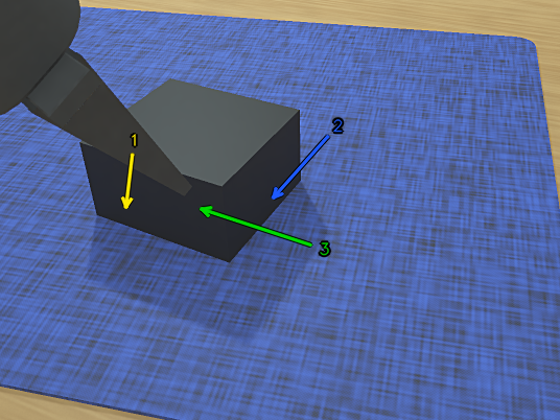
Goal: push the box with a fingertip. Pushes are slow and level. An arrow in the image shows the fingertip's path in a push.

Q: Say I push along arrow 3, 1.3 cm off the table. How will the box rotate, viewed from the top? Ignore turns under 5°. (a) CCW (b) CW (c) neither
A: b
